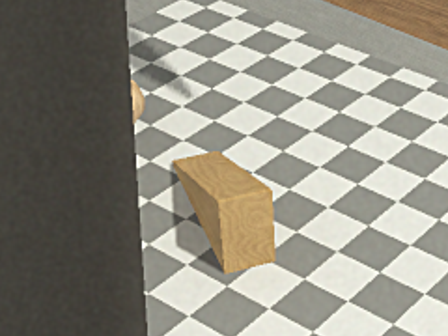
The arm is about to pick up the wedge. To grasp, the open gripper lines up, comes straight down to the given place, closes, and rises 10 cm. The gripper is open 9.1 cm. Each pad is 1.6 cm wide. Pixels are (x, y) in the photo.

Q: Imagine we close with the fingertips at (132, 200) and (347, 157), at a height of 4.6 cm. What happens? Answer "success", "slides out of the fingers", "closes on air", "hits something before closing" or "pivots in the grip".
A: closes on air
